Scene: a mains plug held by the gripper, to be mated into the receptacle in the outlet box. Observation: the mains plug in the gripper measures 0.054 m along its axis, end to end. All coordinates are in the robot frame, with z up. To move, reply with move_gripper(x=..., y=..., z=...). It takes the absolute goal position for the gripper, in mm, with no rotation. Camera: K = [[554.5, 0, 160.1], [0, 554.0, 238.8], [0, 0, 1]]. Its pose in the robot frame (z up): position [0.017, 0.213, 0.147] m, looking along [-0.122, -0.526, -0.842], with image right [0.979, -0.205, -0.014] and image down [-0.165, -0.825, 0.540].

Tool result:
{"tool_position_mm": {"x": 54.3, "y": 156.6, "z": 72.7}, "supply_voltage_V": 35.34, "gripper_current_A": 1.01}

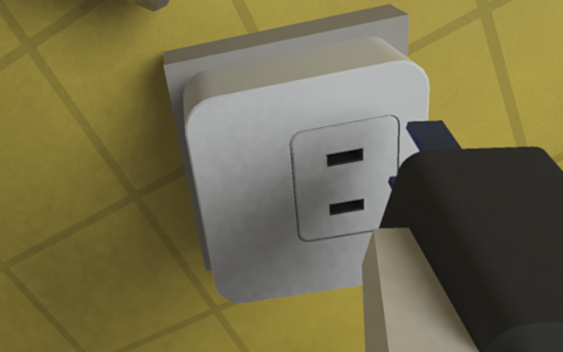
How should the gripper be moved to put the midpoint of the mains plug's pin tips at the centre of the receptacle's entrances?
move_gripper(x=44.6, y=145.1, z=60.0)
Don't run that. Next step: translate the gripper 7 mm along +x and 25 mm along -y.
move_gripper(x=61.3, y=131.6, z=72.7)
